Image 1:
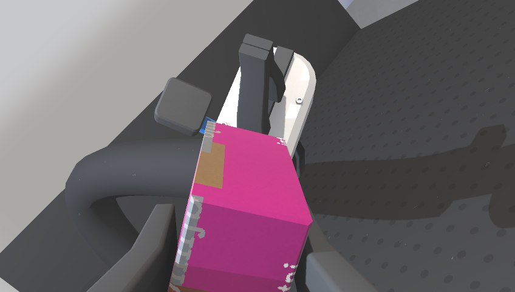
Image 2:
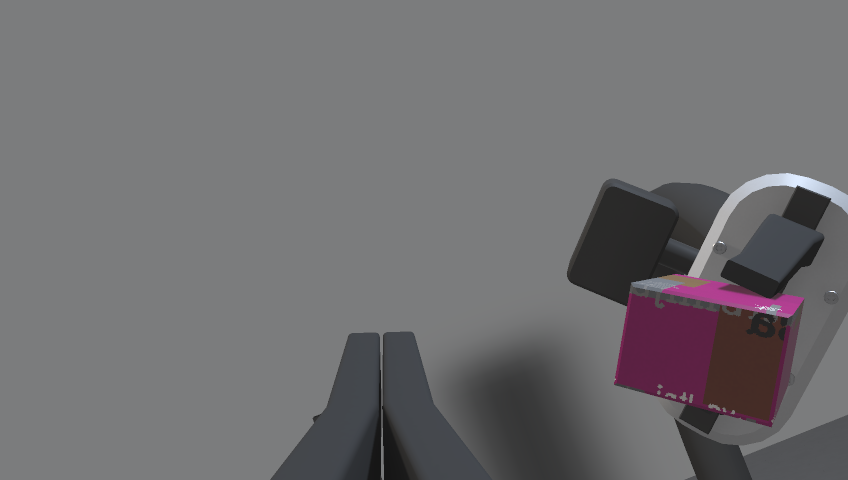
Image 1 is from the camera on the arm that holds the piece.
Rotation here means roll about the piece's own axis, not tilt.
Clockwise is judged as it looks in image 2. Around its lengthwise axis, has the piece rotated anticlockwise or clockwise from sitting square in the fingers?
Anticlockwise
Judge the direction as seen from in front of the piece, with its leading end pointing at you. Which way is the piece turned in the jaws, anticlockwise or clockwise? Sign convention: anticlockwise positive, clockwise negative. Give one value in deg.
15
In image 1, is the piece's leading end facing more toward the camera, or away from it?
Away
